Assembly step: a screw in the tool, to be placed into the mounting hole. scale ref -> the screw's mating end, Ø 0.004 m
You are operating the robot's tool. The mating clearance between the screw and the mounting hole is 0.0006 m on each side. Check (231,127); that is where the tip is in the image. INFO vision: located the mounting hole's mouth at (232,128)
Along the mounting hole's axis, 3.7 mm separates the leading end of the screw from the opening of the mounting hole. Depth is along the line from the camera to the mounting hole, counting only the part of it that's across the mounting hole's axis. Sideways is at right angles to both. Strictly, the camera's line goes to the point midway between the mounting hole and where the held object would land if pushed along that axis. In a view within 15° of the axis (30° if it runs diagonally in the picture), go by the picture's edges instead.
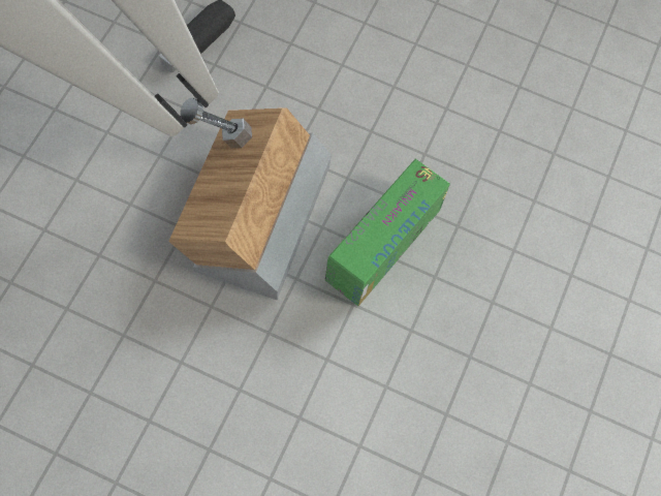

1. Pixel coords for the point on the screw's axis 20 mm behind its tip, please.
(196,113)
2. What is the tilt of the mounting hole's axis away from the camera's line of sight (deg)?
53.0 degrees
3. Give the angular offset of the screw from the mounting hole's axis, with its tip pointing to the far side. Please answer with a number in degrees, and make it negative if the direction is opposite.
+10.4
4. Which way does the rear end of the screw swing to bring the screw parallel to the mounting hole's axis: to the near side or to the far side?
far side
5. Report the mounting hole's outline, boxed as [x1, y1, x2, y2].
[227, 123, 238, 133]
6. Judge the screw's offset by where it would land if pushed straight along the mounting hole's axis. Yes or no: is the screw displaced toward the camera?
Yes
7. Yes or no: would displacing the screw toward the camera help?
No
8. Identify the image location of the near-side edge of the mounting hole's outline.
(235,131)
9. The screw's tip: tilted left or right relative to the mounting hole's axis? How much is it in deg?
right, 17.7 degrees
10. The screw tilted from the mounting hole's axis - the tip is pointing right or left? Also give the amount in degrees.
right, 17.7 degrees
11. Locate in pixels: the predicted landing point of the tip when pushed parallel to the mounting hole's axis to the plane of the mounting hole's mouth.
(236,132)
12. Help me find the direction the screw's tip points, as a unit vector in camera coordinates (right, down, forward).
[0.59, 0.17, 0.79]
